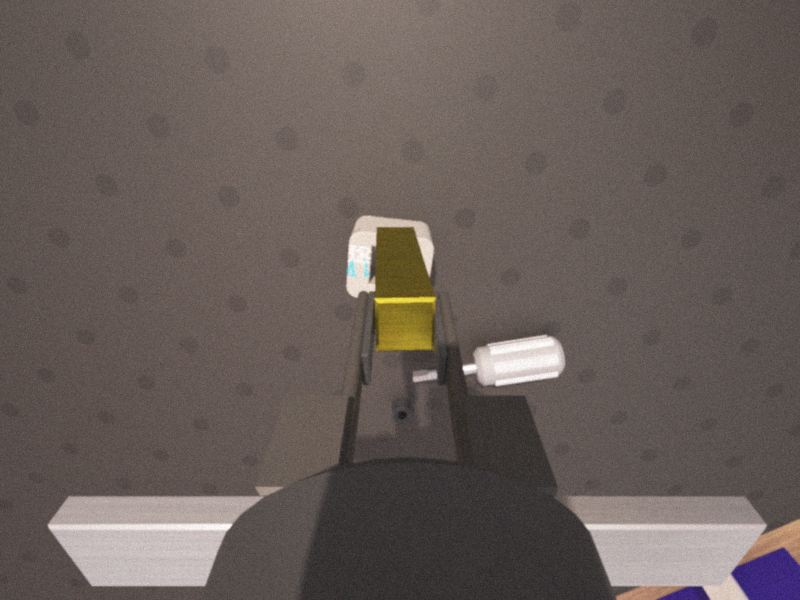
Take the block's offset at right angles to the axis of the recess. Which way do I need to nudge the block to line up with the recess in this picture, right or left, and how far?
Left, 1.8 mm
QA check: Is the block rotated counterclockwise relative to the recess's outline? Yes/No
Yes
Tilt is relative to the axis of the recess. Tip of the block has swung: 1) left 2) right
1
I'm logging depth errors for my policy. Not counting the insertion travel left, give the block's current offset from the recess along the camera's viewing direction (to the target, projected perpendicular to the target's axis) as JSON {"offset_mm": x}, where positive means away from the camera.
{"offset_mm": -13.6}
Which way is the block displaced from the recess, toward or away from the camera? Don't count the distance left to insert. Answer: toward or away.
toward
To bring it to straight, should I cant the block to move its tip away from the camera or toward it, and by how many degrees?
Tip toward the camera, 2°
